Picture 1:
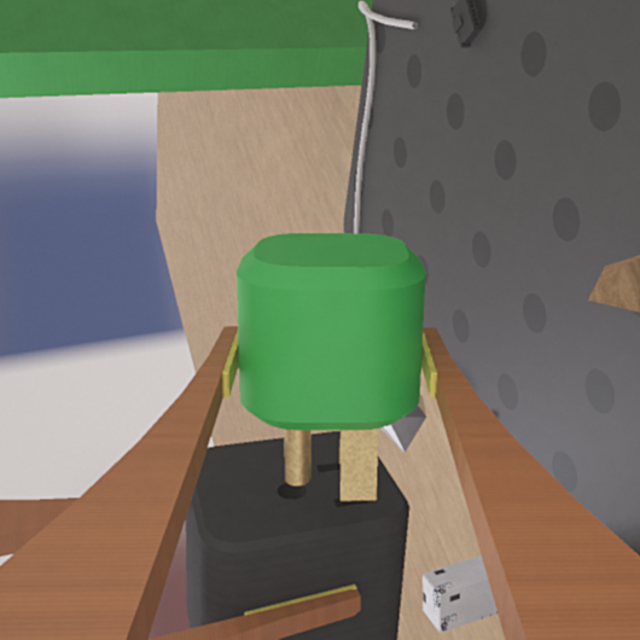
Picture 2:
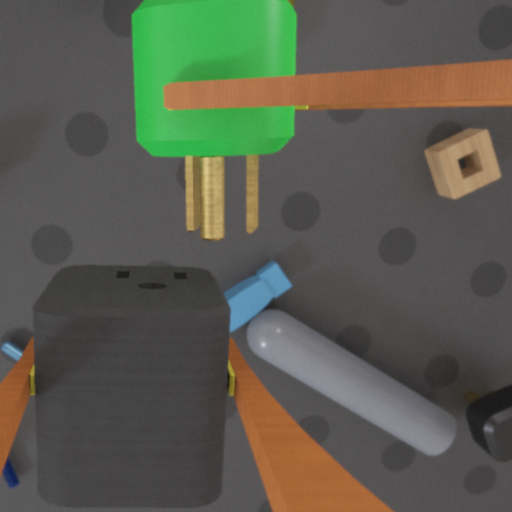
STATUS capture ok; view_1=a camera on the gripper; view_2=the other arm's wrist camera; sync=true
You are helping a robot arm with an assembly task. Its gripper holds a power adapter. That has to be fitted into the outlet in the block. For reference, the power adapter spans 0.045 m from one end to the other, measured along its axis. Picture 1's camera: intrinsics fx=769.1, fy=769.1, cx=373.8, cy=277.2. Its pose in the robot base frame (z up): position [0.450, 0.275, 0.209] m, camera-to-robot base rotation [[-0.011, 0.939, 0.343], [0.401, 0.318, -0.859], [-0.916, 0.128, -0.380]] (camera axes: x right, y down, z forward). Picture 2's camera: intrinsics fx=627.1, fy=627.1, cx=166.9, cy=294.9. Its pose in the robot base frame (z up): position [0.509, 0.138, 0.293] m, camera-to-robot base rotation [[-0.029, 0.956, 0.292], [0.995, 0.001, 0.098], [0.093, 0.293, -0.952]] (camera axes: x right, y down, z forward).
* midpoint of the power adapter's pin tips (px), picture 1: (329, 480)
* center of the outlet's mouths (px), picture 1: (319, 486)
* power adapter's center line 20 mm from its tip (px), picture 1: (330, 381)
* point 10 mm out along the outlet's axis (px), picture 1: (321, 444)
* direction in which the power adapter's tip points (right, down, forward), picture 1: [-0.02, 0.96, 0.28]
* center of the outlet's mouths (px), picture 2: (151, 279)
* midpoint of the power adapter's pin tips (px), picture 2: (218, 234)
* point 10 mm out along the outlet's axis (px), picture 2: (152, 233)
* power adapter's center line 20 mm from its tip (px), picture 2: (217, 134)
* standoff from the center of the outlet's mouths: 10.5 mm
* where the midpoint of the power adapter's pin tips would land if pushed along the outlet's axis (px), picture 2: (215, 283)
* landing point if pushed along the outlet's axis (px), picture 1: (327, 528)
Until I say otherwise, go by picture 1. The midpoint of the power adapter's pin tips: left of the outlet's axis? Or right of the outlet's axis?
right
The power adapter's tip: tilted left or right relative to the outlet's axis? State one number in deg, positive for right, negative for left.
+2.2
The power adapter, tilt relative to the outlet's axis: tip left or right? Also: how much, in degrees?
2.2 degrees right
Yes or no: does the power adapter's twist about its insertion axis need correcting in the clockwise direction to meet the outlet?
No
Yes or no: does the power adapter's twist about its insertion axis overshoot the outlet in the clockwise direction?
Yes
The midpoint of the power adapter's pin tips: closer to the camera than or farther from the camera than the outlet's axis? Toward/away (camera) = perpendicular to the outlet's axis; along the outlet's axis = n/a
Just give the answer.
closer
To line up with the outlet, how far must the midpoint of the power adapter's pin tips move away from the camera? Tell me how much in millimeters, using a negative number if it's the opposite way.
+13.5
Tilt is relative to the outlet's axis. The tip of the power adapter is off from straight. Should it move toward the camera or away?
away
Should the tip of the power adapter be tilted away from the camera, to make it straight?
Yes
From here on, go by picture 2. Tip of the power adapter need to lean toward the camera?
Yes
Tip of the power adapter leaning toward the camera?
No
